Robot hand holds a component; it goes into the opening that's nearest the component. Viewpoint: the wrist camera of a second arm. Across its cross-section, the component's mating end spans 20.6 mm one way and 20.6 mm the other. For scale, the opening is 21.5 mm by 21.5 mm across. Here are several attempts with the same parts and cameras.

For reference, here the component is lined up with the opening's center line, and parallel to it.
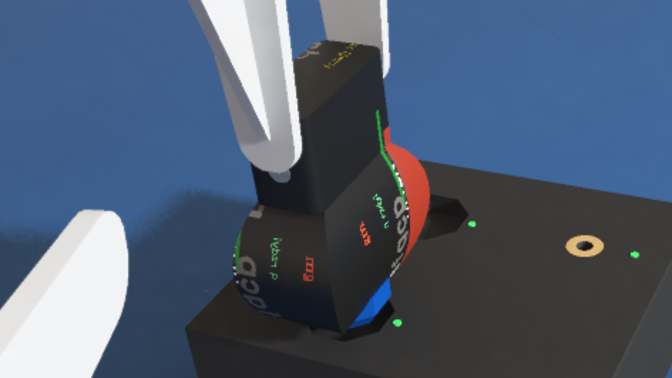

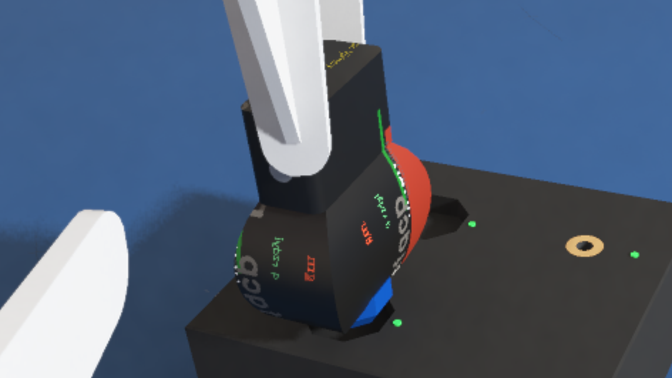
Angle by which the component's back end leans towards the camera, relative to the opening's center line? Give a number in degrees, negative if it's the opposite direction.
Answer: 0
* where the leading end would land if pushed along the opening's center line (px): (350, 312)
